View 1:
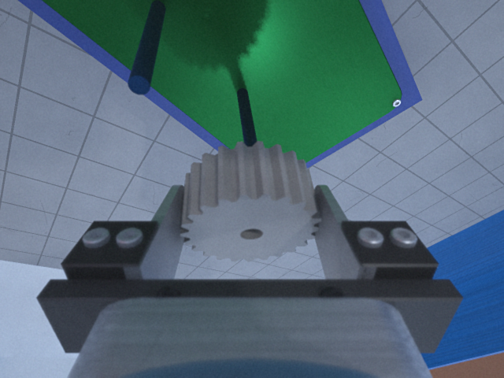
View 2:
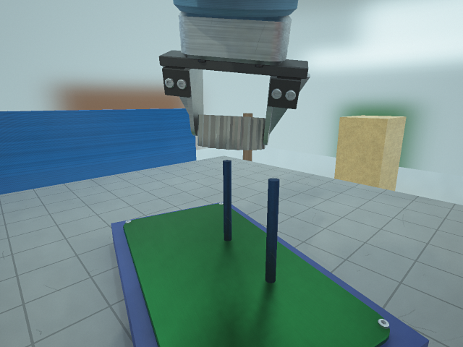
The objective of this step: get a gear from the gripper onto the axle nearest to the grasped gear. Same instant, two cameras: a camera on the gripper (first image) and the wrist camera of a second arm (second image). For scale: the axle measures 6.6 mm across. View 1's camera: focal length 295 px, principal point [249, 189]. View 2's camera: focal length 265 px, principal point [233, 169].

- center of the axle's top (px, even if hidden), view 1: [256, 175]
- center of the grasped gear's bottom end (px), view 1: [247, 185]
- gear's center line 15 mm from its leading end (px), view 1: [250, 218]
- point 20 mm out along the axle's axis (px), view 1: [262, 212]
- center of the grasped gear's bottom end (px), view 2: [231, 146]
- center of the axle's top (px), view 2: [227, 160]
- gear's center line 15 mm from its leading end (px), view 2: [232, 125]
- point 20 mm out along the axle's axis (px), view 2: [226, 134]
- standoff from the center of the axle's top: 13 mm
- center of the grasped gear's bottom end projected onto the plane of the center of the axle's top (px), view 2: [231, 163]
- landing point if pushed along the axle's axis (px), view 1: [244, 163]
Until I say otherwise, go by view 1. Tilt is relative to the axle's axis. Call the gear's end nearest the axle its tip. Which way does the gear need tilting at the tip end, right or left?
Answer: Left
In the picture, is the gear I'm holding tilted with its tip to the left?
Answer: No
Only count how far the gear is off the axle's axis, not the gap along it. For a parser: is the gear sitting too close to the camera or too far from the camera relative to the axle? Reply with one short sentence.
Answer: It is too close to the camera.
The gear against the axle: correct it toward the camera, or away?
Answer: away
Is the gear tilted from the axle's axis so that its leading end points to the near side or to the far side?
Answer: near side
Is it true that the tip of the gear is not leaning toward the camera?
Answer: No
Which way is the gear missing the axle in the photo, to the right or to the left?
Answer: It's missing it to the left.
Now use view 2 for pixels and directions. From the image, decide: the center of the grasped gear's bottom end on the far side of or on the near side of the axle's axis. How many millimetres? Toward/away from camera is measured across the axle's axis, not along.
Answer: near side, 9 mm
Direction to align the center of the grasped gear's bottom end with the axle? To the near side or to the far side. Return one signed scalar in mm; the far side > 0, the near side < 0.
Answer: 9
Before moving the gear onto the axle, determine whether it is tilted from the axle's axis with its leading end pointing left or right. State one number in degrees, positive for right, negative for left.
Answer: -3
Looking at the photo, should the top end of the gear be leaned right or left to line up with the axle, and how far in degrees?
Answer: Left, 3°
